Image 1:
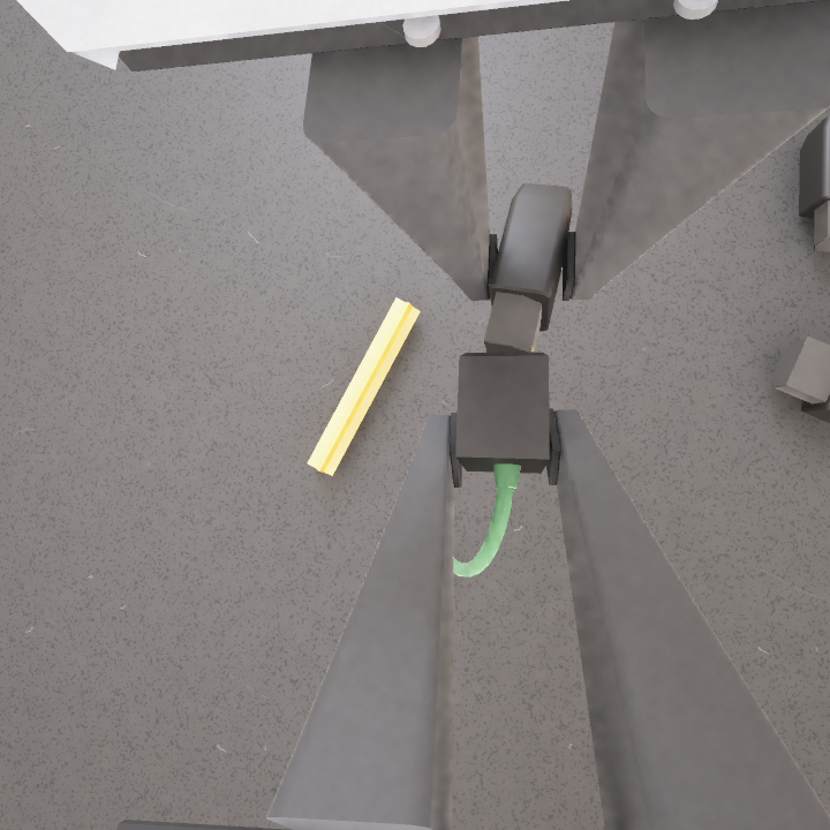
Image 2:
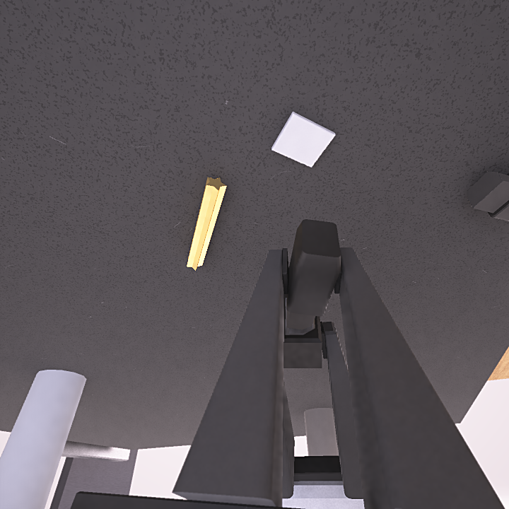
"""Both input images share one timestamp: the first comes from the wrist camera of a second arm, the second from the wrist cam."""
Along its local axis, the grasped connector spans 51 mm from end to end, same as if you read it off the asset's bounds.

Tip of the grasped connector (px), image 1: x=507, y=359
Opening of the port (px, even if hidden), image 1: x=507, y=368
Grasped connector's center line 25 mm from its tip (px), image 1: x=526, y=282
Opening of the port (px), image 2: x=299, y=315
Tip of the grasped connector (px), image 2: x=299, y=312
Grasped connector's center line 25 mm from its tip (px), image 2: x=308, y=279
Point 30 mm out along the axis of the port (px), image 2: x=296, y=276
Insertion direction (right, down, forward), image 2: [0.13, 0.73, 0.67]
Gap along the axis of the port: 2.8 mm
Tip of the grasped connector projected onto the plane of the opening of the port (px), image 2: x=299, y=315
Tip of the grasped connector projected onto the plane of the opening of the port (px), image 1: x=507, y=368

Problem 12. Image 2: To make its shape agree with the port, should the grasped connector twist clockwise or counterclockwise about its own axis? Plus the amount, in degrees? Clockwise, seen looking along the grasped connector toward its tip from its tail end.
Counterclockwise, 2°

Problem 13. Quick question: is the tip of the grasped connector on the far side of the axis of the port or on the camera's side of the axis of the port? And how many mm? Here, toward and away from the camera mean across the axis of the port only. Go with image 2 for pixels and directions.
0.0 mm

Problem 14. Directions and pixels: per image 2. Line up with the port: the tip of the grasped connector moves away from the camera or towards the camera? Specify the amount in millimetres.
0.0 mm

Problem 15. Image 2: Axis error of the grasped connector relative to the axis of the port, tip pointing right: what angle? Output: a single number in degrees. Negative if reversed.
-12

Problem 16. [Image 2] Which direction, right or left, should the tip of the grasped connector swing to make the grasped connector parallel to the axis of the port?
Right
